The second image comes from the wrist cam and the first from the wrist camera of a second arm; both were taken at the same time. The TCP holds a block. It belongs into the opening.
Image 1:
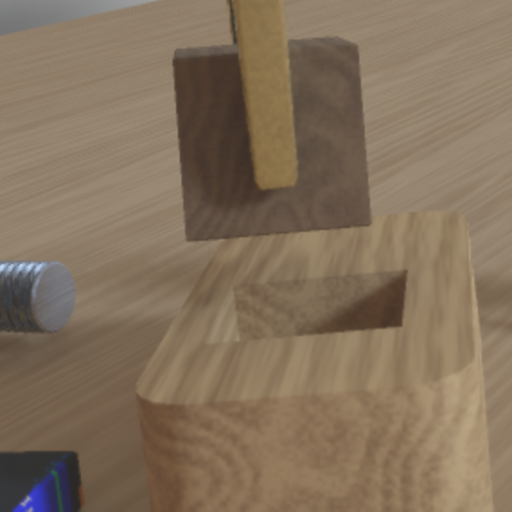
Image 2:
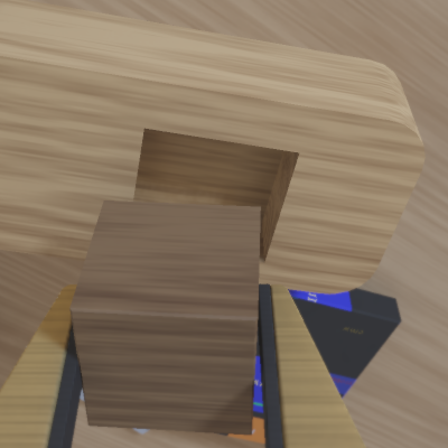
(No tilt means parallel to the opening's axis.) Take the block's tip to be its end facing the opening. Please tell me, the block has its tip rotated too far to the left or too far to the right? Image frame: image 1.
Too far to the left.
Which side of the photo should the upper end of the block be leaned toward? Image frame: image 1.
The left.
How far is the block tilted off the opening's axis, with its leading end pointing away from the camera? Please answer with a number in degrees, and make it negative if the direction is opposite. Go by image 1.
-3
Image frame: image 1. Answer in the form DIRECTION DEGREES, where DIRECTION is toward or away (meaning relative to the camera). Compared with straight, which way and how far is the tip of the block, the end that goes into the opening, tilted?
toward 3
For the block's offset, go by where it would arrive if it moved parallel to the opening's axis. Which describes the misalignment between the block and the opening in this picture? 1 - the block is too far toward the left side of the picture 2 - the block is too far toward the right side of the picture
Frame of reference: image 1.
1
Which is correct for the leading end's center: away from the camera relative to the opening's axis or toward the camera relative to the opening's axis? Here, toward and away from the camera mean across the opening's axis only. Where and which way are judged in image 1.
Away
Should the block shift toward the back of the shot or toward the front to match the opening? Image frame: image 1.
Toward the front
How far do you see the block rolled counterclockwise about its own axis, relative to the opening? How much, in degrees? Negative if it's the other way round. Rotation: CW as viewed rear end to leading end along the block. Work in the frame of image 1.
11
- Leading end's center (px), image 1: [274, 218]
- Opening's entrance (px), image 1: [311, 304]
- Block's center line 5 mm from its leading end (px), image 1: [271, 190]
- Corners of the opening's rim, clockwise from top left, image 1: [232, 285], [407, 269], [402, 326], [202, 344]
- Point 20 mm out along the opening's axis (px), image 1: [297, 190]
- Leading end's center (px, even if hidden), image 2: [183, 261]
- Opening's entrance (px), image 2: [208, 200]
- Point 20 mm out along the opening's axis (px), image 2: [207, 265]
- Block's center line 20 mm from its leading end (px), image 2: [173, 333]
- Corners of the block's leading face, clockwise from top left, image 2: [106, 200], [258, 207], [253, 316], [117, 309]
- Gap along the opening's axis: 15 mm
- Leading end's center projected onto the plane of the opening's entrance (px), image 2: [186, 215]
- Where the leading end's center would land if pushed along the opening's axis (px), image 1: [284, 300]
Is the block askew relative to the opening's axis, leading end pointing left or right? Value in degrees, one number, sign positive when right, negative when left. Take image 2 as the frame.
3
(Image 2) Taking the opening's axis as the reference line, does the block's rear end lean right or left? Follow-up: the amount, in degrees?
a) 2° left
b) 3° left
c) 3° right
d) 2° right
b
